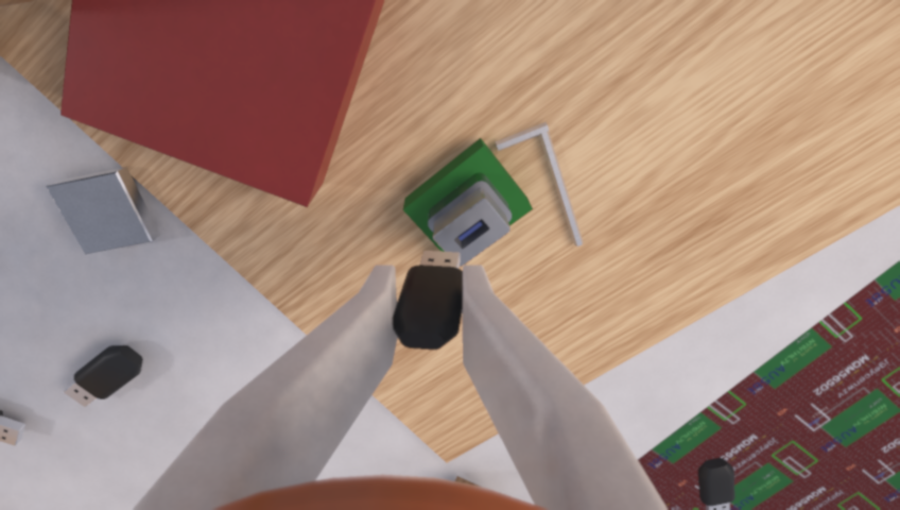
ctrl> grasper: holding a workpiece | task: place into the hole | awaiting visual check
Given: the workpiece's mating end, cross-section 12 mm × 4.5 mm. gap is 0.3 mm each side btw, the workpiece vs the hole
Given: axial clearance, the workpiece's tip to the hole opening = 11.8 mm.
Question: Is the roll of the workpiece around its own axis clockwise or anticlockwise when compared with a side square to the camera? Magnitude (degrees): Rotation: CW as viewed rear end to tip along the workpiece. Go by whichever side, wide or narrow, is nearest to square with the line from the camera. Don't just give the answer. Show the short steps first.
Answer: Across its tip, its midline runs from (423, 255) to (459, 257)
Square to the camera, that would run from (424, 252) to (459, 261)
So it's rolled about 12° anticlockwise
Final answer: anticlockwise, 12°
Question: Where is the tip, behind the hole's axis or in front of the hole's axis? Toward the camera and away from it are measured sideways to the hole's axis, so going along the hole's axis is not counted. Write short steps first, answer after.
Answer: Tip at (441, 256), hole at (471, 234)
Gap along the axis ≈ 11.8 mm
Pushed straight in, it lands at (441, 241)
Its miss has a component of 5.1 px away from the viewer
Scale that way ≈ 2.6 px/mm
Offset = 5.1 / 2.6 = 2.0 mm
Final answer: behind
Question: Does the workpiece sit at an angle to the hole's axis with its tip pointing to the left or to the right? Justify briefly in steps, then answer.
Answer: Tip at (441, 256)
30 mm back along its center line: (427, 314)
If it were straight, that would be at (442, 305)
The difference has a component of 15.8 px to the left
At about 3.6 px/mm, that's 15.8 / 3.6 = 4.4 mm
Its rear end leans asin(4.4 / 30) = 8° that way, so its tip points to the right
Final answer: right
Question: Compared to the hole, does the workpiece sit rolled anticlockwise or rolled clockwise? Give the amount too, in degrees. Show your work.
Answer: Across its tip, its midline runs from (423, 255) to (459, 257)
Matched to the hole, that would run from (428, 265) to (455, 247)
So it's rolled about 39° clockwise
Final answer: clockwise, 39°
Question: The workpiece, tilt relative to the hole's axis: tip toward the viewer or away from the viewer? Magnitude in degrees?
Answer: toward, 5°
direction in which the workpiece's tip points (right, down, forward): [0.11, -0.52, 0.84]
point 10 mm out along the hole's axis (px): (473, 246)
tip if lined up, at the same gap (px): (474, 248)
